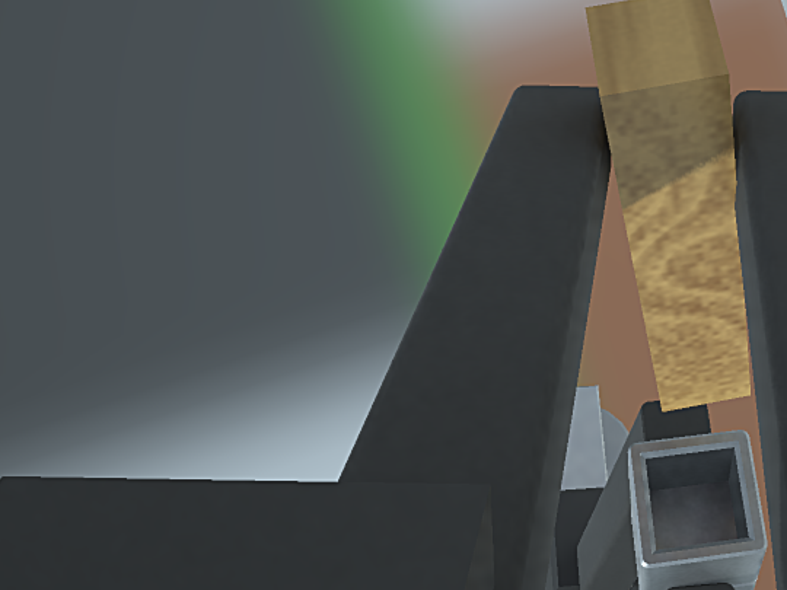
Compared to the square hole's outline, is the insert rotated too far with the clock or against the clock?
against
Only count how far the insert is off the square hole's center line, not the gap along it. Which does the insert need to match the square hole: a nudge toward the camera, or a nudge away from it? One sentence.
It needs a nudge toward the camera.
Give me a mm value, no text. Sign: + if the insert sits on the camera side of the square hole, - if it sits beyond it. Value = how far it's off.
-12.3
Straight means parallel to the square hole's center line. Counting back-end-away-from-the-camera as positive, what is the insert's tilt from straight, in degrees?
6 degrees
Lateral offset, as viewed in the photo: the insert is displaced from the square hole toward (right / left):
Left
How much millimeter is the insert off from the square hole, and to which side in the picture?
1.2 mm to the left
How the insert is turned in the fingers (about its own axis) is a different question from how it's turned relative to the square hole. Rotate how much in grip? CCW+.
-10°
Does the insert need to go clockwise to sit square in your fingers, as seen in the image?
Yes
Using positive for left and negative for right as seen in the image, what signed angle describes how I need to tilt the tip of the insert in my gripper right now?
6°
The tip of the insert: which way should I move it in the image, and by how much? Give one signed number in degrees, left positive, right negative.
6°
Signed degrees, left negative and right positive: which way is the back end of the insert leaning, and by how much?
-6°
